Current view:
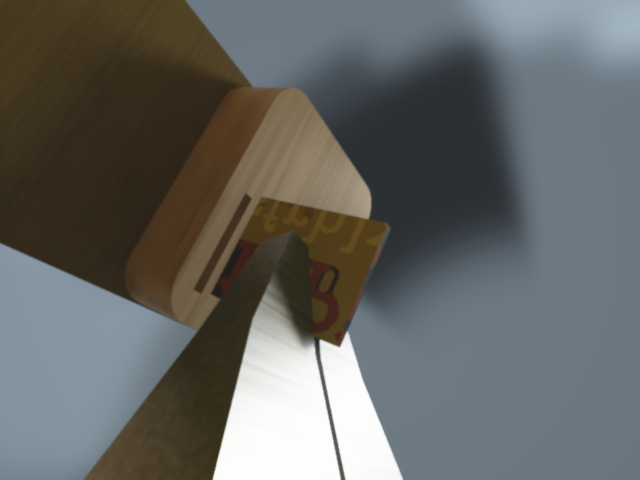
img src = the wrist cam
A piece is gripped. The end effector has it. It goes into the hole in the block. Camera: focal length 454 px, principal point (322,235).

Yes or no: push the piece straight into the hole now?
Yes. It's lined up and straight, so guide it straight in.
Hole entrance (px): (223,242)
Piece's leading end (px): (238,245)
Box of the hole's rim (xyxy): [193, 192, 252, 294]
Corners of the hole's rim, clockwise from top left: (245,192), (252,198), (201,294), (193,289)
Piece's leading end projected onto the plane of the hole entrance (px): (224,241)
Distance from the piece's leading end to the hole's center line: 0.2 mm
